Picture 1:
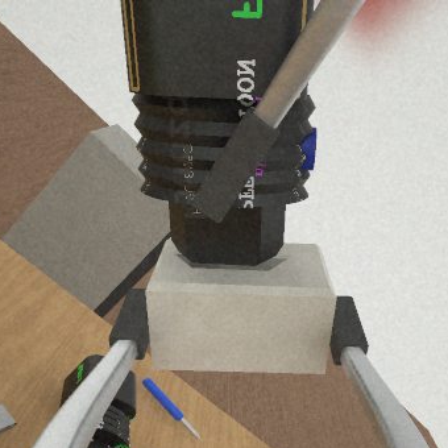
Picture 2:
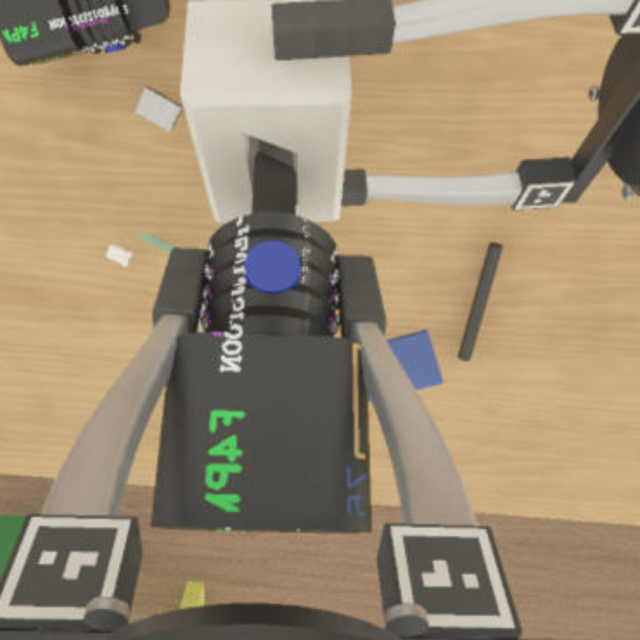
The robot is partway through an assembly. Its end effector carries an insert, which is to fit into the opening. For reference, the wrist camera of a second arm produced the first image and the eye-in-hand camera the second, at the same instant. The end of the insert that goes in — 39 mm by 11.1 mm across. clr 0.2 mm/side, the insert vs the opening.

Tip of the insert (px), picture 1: [225, 258]
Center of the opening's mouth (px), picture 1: [231, 260]
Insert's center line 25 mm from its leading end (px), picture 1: [224, 184]
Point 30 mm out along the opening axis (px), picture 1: [233, 171]
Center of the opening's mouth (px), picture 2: [274, 180]
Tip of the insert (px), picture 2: [275, 187]
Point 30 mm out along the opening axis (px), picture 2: [273, 278]
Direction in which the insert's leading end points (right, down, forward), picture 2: [0.02, -0.92, 0.40]
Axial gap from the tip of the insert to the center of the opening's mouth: 0.8 mm
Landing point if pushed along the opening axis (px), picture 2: [275, 184]
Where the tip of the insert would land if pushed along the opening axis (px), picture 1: [225, 260]

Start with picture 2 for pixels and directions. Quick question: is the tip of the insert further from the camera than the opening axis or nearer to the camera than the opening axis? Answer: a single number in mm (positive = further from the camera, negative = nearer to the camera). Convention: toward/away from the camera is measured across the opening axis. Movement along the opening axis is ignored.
2.0

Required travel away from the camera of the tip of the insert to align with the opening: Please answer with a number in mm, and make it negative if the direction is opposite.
-2.0

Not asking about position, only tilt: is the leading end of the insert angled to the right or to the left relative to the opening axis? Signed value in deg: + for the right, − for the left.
1.7

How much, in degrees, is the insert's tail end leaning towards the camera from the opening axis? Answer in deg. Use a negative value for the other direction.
-1.1

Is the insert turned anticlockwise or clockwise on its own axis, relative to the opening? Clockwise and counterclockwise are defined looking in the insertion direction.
Clockwise

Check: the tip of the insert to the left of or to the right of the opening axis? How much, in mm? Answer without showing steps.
0.4 mm right
